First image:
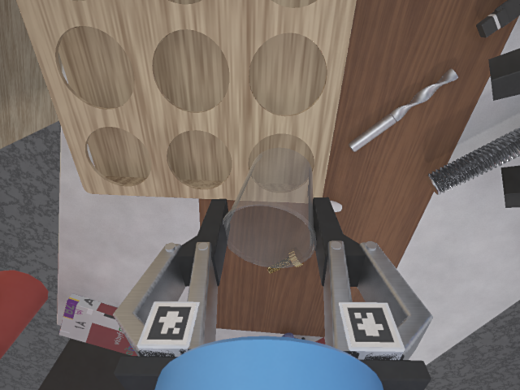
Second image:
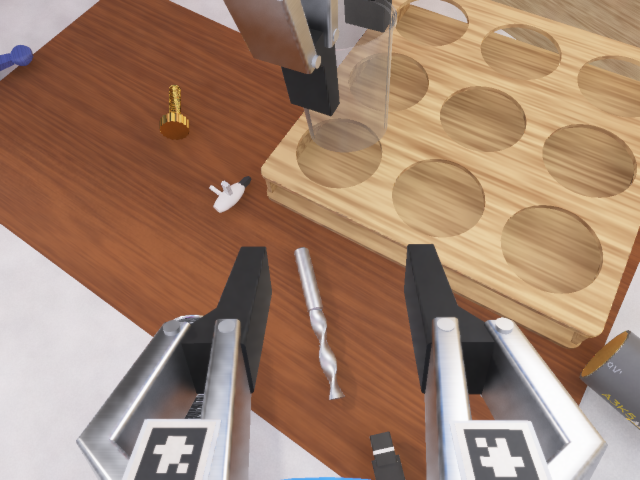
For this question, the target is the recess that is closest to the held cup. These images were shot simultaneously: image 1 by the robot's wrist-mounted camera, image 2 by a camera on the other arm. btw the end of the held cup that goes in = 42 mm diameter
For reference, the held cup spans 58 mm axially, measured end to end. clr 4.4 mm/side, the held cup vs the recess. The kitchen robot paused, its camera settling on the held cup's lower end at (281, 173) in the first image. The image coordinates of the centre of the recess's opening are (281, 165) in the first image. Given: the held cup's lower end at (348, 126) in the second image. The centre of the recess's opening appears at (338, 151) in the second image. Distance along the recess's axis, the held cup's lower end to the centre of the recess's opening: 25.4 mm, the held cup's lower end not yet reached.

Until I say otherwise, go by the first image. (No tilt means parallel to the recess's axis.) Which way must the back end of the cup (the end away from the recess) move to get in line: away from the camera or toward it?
Toward it
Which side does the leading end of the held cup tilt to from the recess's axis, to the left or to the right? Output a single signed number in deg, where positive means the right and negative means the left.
10
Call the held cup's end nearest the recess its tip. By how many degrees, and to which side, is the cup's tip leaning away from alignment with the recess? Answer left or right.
10 degrees, right
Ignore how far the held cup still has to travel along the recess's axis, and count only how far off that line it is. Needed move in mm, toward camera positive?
-5.8 mm
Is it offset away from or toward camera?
Toward
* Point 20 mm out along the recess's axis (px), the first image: (281, 177)
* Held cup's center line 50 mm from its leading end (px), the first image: (269, 227)
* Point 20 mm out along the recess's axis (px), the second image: (338, 129)
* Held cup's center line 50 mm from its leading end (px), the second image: (339, 37)
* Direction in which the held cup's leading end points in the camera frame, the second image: [0.12, 0.62, 0.77]
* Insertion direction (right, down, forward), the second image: [0.05, 0.44, 0.89]
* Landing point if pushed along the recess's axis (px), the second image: (348, 154)
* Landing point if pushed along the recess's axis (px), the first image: (280, 158)
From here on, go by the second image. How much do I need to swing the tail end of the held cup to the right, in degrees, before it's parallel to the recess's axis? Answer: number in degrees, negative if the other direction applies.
4
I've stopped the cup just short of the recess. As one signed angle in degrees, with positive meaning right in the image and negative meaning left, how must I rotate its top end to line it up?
4°
